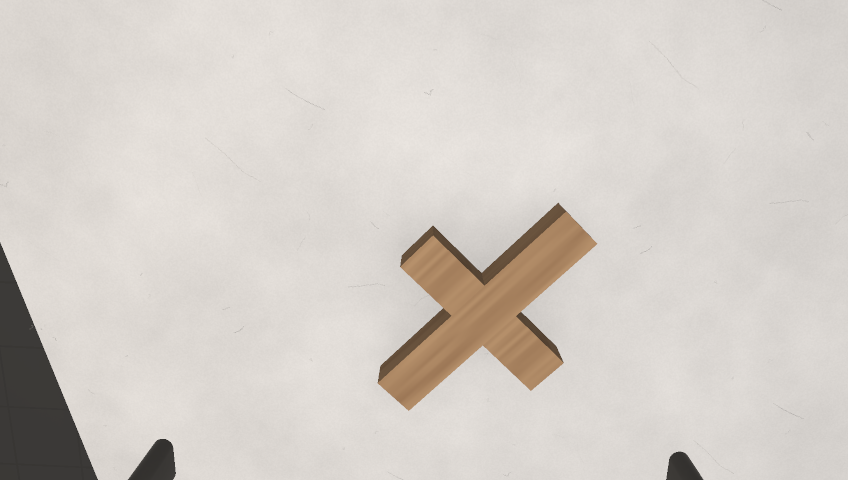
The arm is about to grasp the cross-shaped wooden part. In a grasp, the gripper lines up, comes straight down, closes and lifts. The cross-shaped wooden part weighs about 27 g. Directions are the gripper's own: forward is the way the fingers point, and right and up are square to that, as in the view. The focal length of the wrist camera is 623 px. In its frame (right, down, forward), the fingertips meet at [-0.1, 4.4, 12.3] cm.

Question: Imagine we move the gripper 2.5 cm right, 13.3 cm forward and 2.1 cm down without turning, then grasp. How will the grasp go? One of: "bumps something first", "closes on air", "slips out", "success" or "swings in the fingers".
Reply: success

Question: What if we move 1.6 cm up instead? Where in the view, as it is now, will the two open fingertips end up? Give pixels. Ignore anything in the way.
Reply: [168, 384] and [676, 396]

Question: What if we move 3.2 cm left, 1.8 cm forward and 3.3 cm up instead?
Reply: [44, 265] and [501, 276]

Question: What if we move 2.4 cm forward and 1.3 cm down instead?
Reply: [220, 443] and [622, 453]

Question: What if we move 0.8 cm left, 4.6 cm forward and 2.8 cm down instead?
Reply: [219, 443] and [563, 452]
